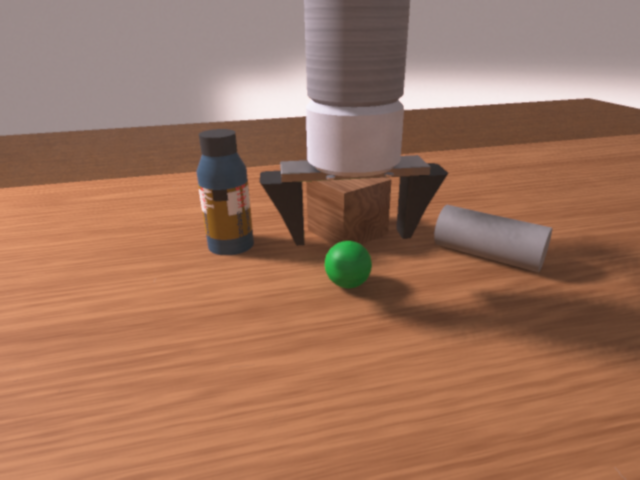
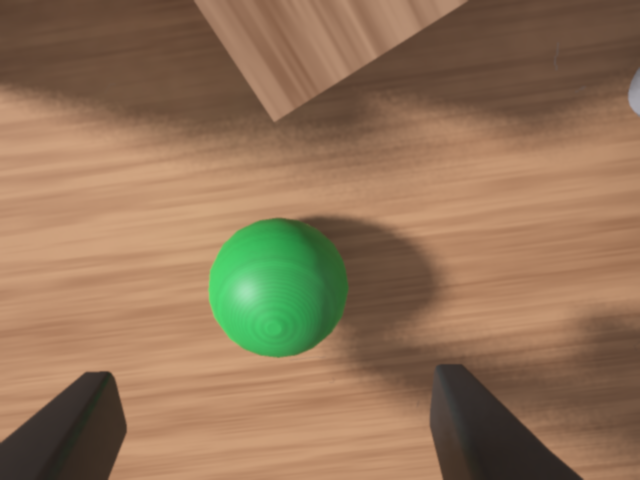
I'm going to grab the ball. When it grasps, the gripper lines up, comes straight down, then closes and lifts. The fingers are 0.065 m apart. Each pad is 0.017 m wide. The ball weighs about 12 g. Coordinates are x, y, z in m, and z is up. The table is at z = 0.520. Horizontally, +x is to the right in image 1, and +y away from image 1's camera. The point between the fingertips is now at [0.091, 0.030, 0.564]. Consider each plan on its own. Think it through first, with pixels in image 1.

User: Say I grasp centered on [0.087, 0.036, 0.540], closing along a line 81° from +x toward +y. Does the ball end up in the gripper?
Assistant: Open fingertips: [339, 289] and [348, 242]
Their height above the table: 0.020 m
Way in: clear.
The fingers overlap it by 0.014 m from their tips.
Width at the pads: 0.033 m
Once gripped, the pads press on it about 10° from head-on.
Weight: about 12 g
Center of mass: [348, 264], 0.002 m horizontally from the middle of where it's gripped
The pads can hold that.
Answer: Yes.

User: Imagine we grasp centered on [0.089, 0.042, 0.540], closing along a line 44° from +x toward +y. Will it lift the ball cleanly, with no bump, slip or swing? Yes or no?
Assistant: Open fingertips: [314, 277] and [376, 245]
Their height above the table: 0.020 m
Way in: clear.
The fingers overlap it by 0.014 m from their tips.
Width at the pads: 0.033 m
Once gripped, the pads press on it about 10° from head-on.
Weight: about 12 g
Center of mass: [348, 264], 0.001 m horizontally from the middle of where it's gripped
The pads can hold that.
Answer: Yes
